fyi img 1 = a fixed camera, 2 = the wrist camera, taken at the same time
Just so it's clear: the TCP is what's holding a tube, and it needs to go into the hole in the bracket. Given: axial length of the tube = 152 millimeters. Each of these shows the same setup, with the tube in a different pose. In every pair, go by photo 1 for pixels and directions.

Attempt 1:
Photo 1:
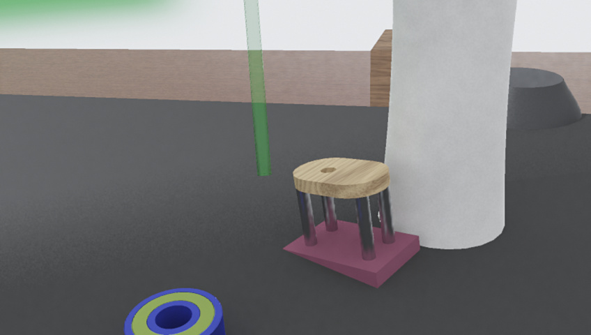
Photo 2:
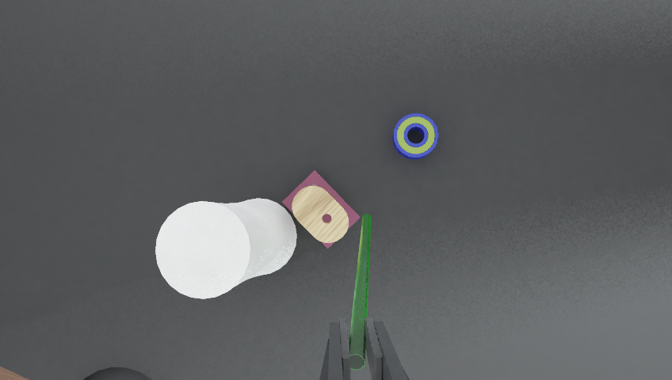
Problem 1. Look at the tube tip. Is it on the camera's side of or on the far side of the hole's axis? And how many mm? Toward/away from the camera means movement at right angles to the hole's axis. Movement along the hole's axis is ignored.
1.8 mm to the camera's side
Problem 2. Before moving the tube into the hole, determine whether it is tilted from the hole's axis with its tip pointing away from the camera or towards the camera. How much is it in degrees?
9° towards
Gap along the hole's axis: 2.9 mm

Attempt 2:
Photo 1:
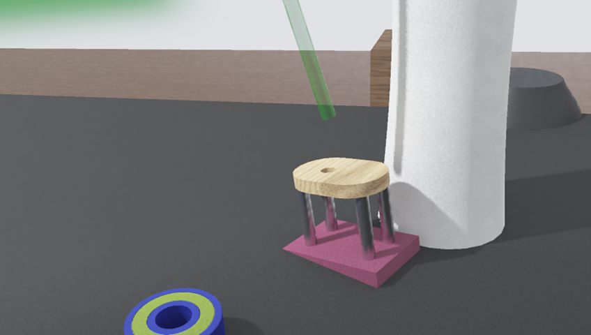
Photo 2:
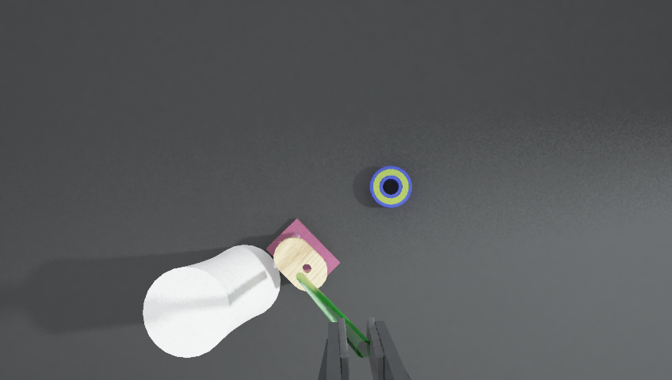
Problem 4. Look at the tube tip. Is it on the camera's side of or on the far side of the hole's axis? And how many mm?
0.8 mm to the far side
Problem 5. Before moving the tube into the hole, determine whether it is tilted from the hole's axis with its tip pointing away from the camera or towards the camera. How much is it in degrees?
6° away
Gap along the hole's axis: 20.3 mm

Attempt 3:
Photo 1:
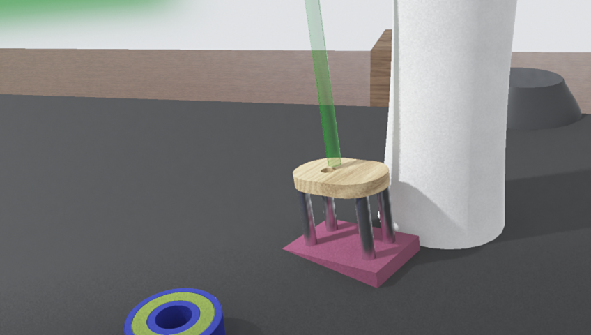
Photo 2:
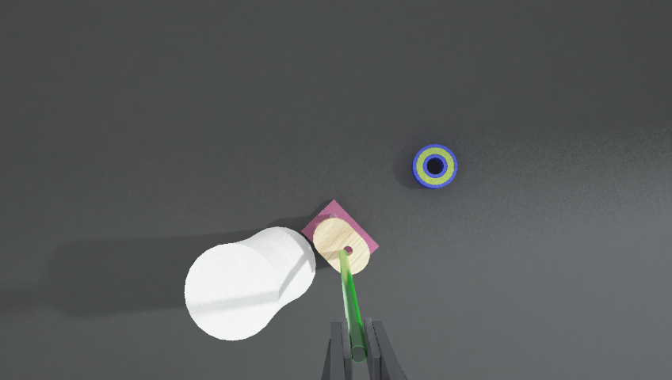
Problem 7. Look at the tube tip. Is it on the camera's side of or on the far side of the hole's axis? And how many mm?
2.0 mm to the far side
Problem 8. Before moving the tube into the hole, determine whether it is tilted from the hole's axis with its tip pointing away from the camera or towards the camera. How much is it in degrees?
0°
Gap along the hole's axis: 1.2 mm
